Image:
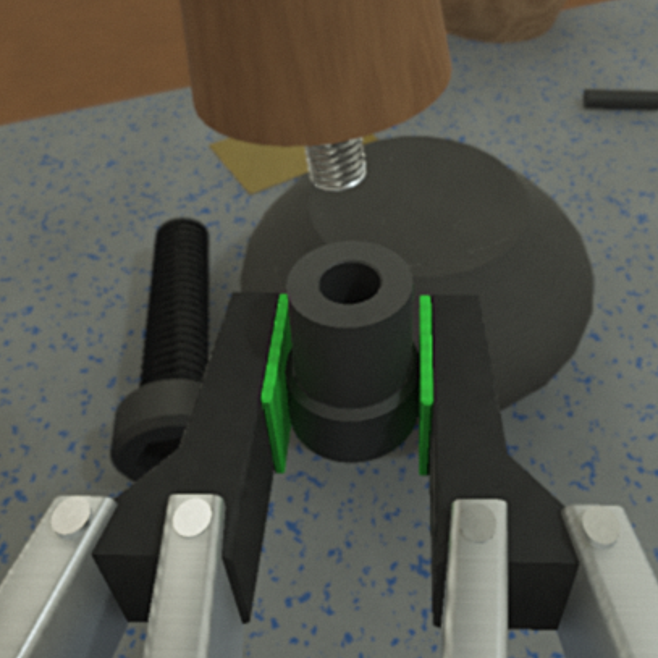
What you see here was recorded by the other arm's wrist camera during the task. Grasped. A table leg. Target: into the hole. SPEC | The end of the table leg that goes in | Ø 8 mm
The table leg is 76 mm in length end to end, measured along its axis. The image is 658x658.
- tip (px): x=338, y=175
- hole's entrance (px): x=349, y=281
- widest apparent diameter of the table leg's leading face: 55 px
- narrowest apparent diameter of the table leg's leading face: 31 px
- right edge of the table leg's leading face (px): x=365, y=172
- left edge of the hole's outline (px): x=318, y=282
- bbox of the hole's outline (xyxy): [318, 260, 380, 302]
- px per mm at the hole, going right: 6.7
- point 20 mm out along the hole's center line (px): x=345, y=170
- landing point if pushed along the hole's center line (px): x=343, y=277
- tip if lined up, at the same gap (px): x=346, y=178
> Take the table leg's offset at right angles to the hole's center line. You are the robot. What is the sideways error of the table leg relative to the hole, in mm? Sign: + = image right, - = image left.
-1 mm
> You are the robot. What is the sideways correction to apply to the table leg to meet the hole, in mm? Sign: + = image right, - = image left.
+1 mm
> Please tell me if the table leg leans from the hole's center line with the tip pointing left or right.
right
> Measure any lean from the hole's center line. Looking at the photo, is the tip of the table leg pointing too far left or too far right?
It's pointing too far right.
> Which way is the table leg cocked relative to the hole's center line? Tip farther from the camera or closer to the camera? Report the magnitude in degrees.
farther, 0.6°
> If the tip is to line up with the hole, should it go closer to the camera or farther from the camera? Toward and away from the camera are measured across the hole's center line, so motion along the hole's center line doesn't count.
closer
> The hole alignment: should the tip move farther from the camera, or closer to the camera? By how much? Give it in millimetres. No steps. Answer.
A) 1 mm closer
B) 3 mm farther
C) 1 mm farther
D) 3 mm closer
A
